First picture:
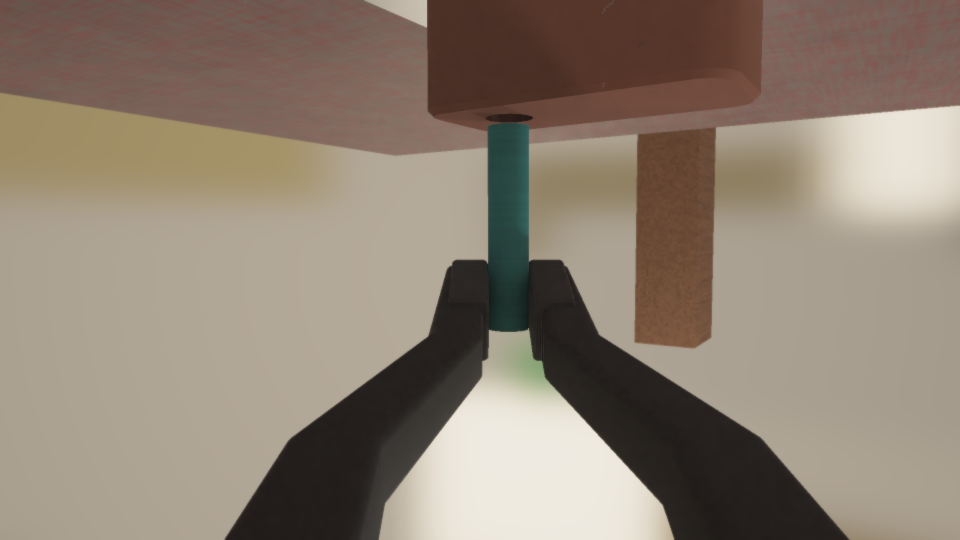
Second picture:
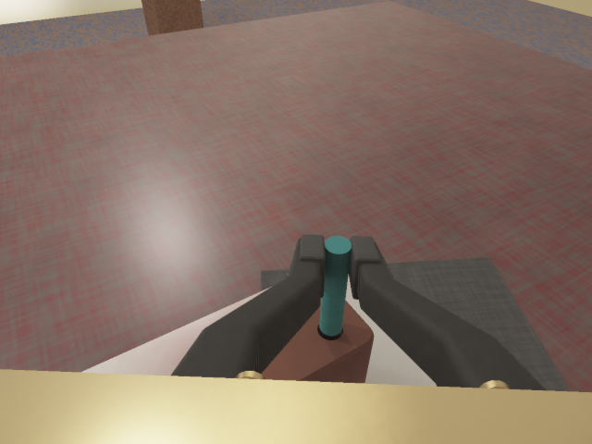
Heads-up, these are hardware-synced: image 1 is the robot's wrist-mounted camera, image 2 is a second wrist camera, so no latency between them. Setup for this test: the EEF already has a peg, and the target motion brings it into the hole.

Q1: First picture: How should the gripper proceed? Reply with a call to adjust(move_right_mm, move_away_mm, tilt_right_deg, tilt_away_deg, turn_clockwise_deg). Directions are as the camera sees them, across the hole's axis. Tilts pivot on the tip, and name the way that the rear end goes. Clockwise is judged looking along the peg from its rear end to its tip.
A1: adjust(0.2, -0.1, 0, 0, 0)

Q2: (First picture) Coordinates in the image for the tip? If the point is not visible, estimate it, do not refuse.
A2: (508,126)

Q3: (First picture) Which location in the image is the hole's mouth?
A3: (509,118)

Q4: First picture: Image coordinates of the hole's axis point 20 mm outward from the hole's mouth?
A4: (508,212)

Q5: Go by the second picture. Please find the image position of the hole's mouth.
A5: (330,329)

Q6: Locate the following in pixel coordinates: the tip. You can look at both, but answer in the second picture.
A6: (330,326)

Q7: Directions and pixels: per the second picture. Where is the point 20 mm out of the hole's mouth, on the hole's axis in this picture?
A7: (333,295)

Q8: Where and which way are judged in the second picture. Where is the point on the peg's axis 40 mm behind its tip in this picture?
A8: (337,252)

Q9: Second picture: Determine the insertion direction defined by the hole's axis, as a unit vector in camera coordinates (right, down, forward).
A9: [-0.01, 0.77, 0.64]

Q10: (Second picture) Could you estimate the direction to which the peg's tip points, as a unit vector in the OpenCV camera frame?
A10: [-0.01, 0.77, 0.64]

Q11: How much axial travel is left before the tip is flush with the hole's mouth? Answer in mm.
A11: 2 mm

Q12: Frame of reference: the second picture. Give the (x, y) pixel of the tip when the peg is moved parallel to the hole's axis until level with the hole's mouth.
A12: (330,329)

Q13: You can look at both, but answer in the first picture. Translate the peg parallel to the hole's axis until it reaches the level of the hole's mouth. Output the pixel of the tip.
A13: (508,118)

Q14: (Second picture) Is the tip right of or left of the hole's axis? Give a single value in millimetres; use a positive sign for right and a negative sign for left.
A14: 0
